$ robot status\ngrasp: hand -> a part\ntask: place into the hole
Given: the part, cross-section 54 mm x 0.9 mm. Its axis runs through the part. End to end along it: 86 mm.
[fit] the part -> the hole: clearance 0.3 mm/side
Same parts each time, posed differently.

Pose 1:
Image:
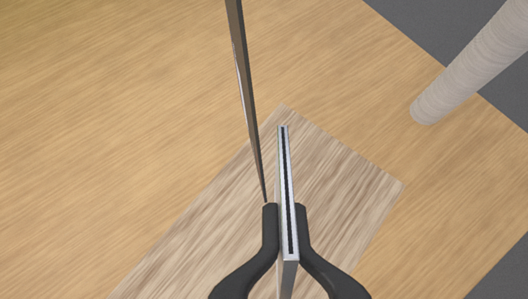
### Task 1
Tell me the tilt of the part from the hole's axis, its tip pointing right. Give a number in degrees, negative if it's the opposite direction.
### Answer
5

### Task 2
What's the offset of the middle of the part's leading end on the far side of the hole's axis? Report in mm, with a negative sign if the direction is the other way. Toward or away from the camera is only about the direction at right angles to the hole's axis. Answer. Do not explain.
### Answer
12.3
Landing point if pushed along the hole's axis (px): (252, 152)

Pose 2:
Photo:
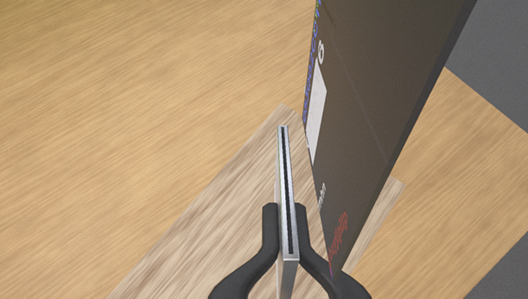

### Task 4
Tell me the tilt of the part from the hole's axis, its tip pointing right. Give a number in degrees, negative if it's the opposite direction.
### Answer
0

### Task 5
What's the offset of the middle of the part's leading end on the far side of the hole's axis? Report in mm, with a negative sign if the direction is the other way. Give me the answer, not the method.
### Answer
-11.3
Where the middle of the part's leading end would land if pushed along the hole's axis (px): (308, 209)

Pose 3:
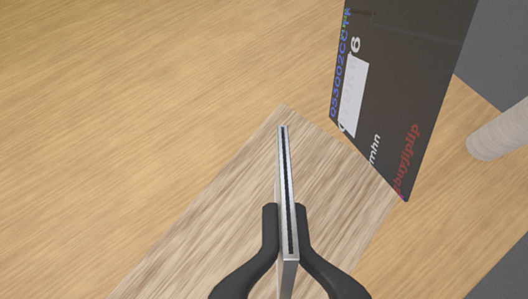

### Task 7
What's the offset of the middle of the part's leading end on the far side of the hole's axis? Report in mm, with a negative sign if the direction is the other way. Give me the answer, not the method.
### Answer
10.0
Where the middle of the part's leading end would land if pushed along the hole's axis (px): (350, 170)

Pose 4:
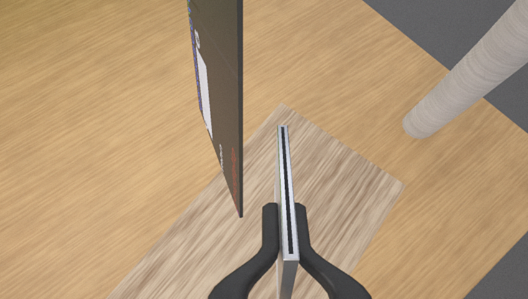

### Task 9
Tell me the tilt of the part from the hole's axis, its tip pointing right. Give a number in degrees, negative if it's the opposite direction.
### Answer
-3

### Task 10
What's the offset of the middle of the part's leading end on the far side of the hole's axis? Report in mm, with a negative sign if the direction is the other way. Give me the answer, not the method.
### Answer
1.8
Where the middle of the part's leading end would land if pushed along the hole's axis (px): (221, 177)
